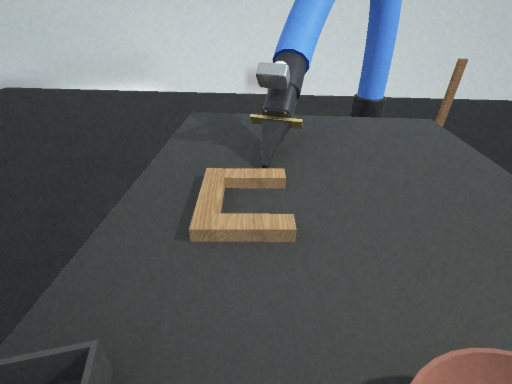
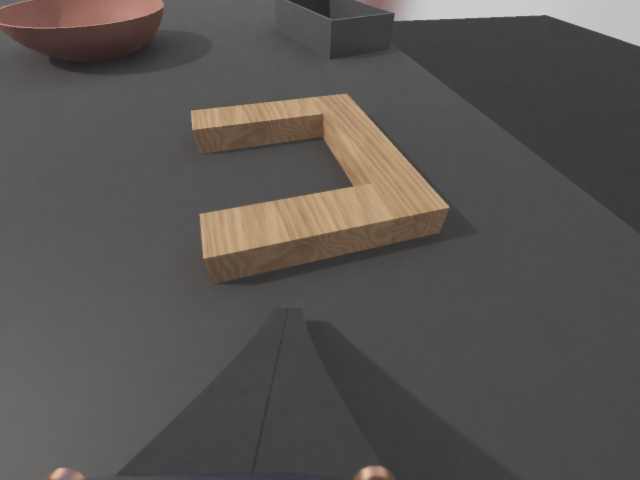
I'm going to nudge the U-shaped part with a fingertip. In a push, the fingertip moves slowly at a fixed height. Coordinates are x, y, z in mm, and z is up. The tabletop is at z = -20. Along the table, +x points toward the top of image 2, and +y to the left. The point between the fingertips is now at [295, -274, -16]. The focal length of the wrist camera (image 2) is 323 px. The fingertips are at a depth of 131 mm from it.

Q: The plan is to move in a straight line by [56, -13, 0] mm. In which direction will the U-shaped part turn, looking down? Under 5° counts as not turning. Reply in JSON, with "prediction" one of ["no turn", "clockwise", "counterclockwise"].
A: {"prediction": "no turn"}
